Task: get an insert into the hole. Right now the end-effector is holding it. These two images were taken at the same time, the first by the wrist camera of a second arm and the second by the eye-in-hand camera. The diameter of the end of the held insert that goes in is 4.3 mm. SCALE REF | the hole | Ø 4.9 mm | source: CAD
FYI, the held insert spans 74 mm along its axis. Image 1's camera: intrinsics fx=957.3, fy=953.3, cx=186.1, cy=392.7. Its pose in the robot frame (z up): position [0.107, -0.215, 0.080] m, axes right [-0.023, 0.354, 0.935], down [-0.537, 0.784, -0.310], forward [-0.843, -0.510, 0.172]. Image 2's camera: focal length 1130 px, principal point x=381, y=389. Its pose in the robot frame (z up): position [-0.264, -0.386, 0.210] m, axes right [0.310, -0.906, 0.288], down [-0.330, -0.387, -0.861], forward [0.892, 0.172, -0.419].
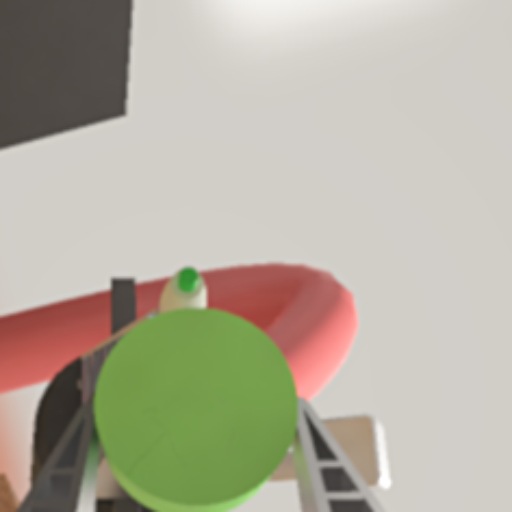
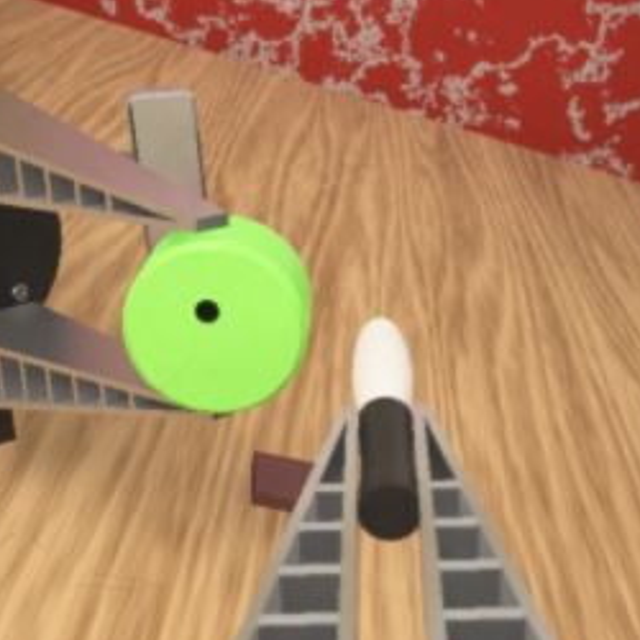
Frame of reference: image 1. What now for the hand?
Tilt the insert's back end 2 degrees right, pivoting on its tip. Move the insert 11.2 mm right and 33.3 mm towards the camera. Then guide it straight in.
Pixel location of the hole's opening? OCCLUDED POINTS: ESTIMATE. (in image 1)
x=213, y=432
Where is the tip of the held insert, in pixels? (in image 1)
x=188, y=275
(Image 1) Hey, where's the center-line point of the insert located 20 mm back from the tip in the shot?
x=182, y=304
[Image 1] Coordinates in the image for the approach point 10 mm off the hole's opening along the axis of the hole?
x=210, y=441
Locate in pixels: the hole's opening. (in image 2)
x=207, y=311
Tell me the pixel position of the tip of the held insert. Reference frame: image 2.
x=379, y=325
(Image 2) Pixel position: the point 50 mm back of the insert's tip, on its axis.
x=386, y=437
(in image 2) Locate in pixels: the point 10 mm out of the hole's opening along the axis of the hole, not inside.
x=200, y=328
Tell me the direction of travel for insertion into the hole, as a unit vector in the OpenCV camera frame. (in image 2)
[-0.01, -0.39, 0.92]
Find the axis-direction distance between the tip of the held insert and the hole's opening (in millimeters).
0.2 mm
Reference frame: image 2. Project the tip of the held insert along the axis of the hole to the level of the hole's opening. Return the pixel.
x=379, y=325
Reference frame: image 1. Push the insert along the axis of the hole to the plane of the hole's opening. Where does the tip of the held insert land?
x=189, y=275
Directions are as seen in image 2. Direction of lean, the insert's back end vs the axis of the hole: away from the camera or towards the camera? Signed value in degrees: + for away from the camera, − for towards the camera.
2
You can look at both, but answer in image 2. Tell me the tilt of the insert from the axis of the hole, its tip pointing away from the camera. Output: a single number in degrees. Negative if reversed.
-2
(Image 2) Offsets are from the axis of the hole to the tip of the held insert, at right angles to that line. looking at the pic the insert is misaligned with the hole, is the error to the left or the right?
to the right
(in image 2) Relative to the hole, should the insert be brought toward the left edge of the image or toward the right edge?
It should be brought toward the left edge.
